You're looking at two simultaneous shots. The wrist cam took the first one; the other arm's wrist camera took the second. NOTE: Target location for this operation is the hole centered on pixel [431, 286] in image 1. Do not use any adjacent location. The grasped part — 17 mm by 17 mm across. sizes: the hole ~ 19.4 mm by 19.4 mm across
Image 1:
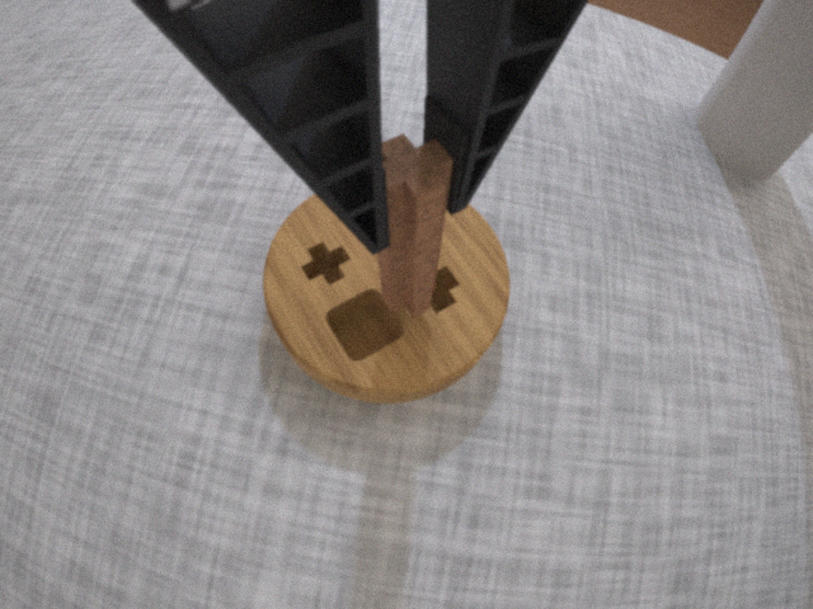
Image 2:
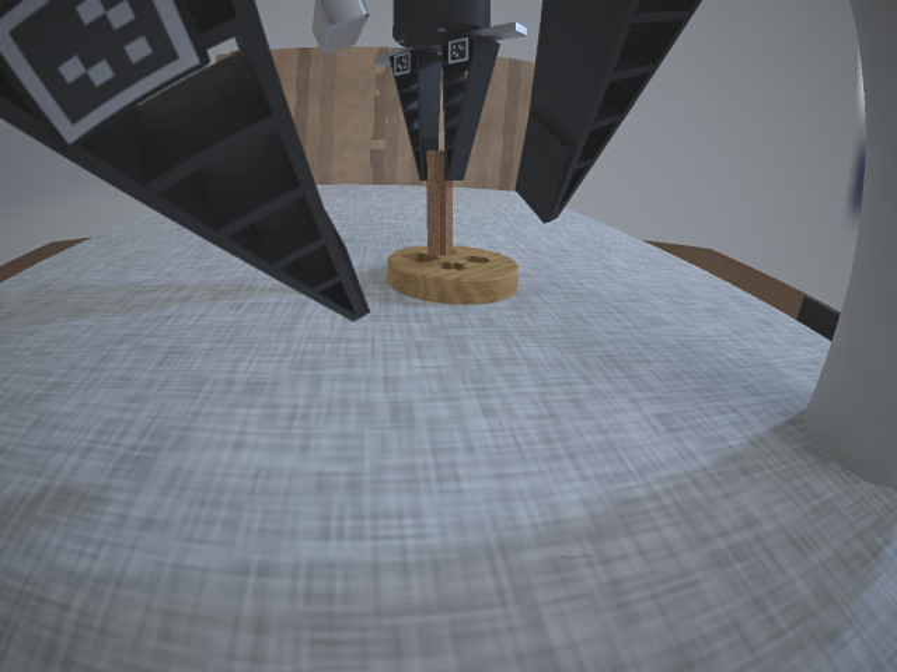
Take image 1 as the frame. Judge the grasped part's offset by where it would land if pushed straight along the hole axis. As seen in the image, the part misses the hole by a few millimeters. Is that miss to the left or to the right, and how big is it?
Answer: To the left, 7 mm
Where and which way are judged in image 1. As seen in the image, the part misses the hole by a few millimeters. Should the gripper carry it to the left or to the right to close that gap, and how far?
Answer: To the right, 7 mm
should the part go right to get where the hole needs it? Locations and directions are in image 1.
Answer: yes
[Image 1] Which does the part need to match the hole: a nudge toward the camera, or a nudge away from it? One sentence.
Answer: It needs a nudge away from the camera.
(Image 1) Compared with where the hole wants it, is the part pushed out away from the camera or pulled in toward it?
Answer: Pulled in
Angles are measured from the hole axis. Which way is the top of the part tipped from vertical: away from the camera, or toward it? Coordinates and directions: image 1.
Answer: toward
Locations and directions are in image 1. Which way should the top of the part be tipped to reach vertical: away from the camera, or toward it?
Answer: away
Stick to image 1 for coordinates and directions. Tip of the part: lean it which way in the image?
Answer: Left
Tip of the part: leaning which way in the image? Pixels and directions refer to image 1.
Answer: Right
